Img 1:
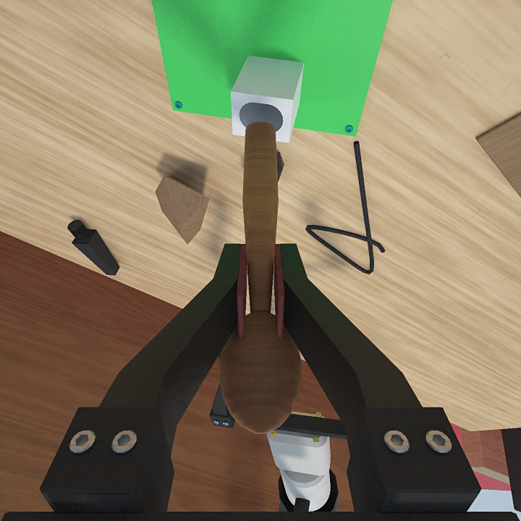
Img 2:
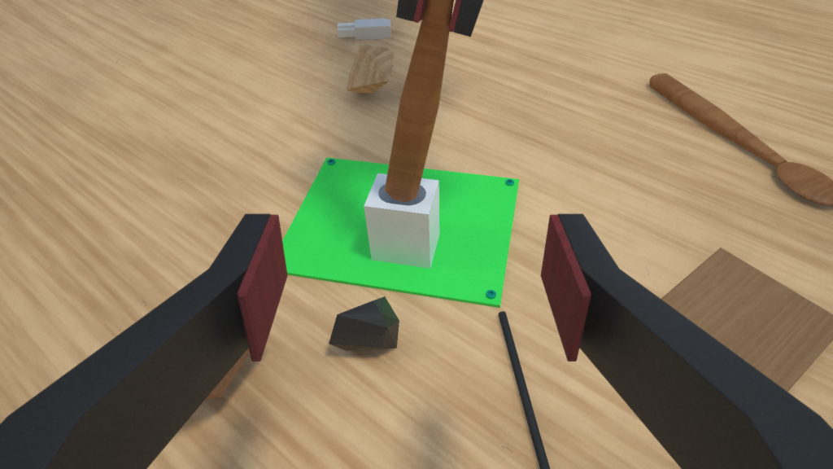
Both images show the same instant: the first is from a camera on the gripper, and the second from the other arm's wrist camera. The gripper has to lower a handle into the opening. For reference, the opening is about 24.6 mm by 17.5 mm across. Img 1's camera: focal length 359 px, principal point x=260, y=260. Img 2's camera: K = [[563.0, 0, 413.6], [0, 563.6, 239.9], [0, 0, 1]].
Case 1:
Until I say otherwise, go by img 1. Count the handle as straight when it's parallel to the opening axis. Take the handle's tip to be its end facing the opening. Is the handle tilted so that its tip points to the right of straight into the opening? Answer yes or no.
no
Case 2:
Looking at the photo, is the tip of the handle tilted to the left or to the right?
To the left.
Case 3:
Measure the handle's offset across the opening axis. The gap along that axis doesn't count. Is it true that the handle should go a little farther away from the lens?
No
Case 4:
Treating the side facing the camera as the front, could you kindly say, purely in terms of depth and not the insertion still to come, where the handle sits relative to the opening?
Behind it
